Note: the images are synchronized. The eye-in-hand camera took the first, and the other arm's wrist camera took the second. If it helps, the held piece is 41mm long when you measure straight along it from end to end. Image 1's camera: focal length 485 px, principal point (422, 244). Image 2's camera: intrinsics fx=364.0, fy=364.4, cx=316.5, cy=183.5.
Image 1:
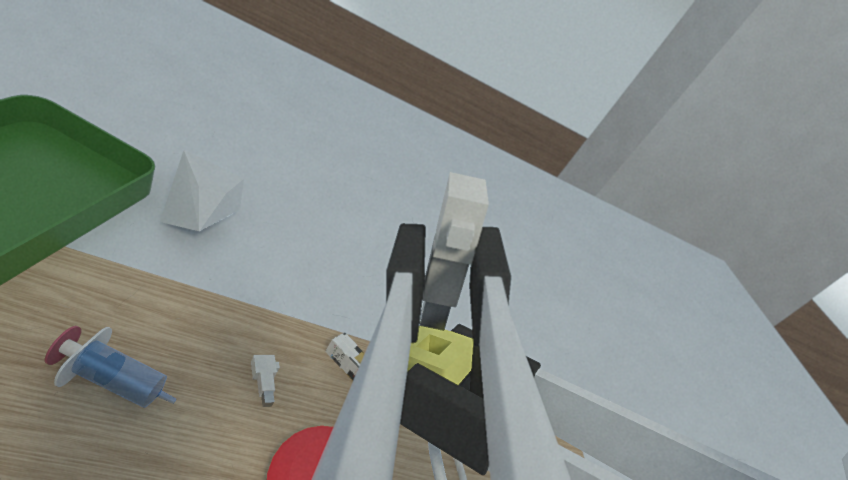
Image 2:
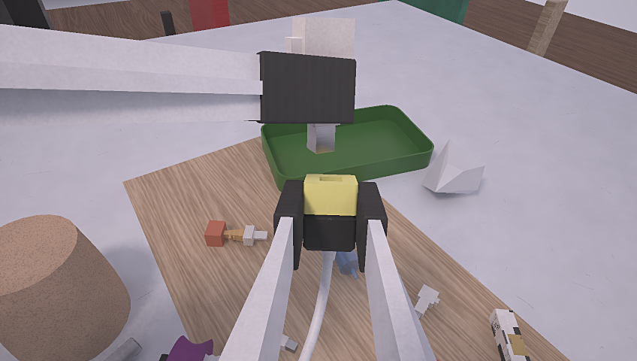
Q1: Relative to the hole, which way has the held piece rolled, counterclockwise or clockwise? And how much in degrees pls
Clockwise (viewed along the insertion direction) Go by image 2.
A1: counterclockwise, 28°
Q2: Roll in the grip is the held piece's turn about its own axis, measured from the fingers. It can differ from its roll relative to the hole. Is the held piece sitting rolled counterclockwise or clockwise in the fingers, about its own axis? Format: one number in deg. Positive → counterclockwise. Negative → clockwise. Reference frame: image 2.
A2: -1
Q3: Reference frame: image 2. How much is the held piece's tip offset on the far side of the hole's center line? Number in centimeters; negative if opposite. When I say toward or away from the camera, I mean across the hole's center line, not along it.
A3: -0.14
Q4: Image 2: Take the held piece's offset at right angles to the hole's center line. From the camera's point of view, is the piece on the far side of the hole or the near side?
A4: The near side
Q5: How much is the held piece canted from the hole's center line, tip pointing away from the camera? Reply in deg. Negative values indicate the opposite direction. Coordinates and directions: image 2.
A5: 12
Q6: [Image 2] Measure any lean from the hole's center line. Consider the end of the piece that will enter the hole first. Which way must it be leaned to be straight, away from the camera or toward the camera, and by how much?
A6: Toward the camera, 12°
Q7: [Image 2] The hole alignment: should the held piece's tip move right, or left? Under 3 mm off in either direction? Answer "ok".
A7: right
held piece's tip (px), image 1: (432, 321)
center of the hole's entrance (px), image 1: (434, 344)
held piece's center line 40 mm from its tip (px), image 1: (466, 191)
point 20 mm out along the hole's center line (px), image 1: (436, 284)
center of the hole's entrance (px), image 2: (330, 179)
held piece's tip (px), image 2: (320, 149)
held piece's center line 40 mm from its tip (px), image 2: (323, 22)
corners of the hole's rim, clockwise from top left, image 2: (319, 176), (341, 177), (342, 181), (319, 180)
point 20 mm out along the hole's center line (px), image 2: (332, 121)
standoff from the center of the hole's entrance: 1.04 cm
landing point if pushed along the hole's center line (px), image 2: (319, 179)
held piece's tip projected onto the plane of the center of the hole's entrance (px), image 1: (431, 352)
